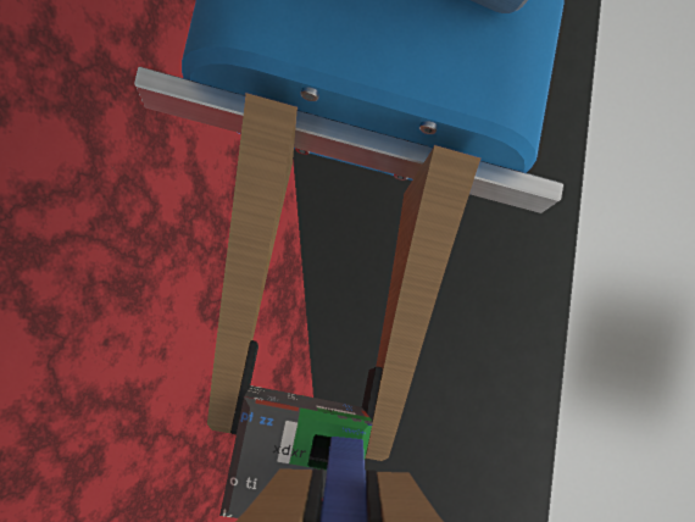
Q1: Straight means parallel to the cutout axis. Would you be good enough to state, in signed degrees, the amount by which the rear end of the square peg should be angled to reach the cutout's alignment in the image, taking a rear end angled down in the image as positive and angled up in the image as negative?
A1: -3.4°
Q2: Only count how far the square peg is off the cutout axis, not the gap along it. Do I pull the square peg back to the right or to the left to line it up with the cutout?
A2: left
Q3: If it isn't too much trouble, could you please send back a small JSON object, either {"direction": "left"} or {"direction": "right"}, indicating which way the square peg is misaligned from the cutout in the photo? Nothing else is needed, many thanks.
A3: {"direction": "right"}
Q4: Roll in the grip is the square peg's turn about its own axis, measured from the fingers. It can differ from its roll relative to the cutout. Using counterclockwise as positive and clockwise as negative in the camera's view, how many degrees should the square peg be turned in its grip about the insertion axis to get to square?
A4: +3.8°
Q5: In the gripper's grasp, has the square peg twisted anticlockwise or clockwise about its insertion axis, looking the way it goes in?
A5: Clockwise
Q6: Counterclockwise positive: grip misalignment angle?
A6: -3.8°
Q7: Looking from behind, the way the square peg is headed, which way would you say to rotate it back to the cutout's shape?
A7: Clockwise.
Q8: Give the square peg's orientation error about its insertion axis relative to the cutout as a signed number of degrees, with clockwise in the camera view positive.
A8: -6.0°
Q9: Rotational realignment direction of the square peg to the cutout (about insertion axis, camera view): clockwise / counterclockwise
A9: clockwise
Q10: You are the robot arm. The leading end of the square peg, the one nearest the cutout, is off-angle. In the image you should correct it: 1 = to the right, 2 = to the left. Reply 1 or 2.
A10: 2
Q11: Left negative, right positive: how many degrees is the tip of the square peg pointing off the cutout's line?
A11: 5.7°
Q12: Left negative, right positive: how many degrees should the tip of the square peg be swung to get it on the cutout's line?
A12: -5.7°
